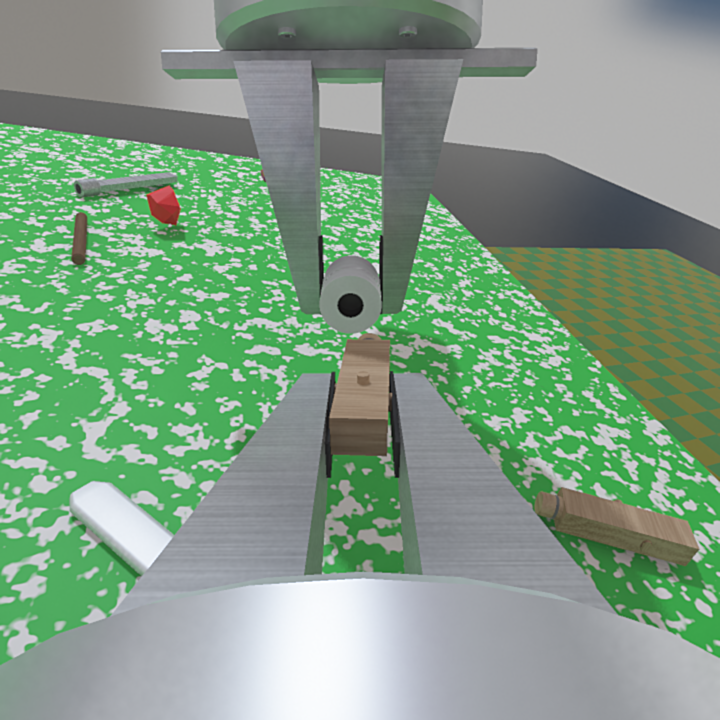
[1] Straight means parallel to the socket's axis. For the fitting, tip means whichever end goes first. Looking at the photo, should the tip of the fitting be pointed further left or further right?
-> It should be pointed further left.
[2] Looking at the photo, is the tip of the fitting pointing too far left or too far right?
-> It's pointing too far right.
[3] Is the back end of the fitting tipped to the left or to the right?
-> left
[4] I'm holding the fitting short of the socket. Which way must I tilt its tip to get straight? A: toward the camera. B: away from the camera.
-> A
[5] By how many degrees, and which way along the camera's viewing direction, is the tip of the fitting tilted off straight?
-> 4° away from the camera
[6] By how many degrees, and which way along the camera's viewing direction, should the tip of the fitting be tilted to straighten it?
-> 4° toward the camera
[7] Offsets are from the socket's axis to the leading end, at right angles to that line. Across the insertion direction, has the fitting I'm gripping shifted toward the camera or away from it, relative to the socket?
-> It has shifted away from the camera.
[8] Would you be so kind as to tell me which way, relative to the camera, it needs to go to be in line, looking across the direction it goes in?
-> Toward the camera
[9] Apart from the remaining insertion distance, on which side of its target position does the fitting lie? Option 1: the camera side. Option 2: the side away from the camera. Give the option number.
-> 2
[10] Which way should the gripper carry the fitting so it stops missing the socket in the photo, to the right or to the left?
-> It should carry it to the left.
